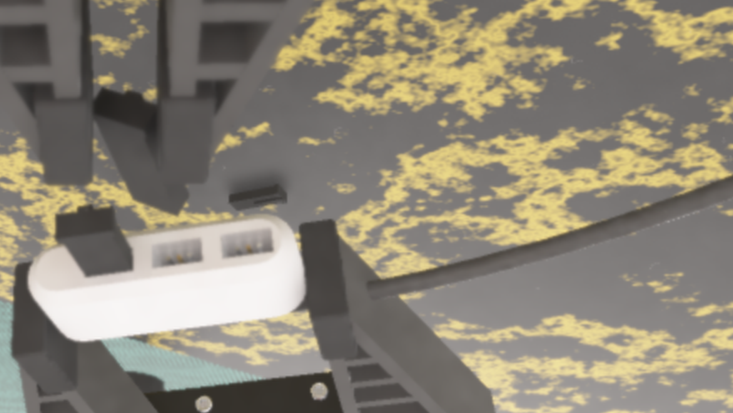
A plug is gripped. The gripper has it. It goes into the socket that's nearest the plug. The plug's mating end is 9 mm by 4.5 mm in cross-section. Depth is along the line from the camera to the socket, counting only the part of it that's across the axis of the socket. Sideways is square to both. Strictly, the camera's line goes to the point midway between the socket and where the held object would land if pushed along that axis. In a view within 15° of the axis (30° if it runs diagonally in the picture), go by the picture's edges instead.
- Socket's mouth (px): [176, 252]
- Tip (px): [161, 199]
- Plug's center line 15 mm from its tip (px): [140, 150]
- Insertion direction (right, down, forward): [0.24, 0.54, 0.81]
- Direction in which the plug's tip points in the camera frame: [0.23, 0.58, 0.78]
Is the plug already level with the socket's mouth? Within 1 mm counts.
No
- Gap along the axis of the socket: 17.4 mm
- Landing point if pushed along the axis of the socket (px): [183, 244]
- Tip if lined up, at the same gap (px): [154, 207]
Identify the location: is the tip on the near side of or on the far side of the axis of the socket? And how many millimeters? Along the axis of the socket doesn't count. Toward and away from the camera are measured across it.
Far side, 0.9 mm
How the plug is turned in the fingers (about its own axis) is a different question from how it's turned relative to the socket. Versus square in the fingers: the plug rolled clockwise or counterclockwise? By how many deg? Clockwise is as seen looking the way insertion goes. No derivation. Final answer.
Clockwise, 31°
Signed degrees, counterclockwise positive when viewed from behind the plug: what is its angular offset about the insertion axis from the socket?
-31
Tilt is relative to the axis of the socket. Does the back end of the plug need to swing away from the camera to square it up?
No
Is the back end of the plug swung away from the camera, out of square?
Yes
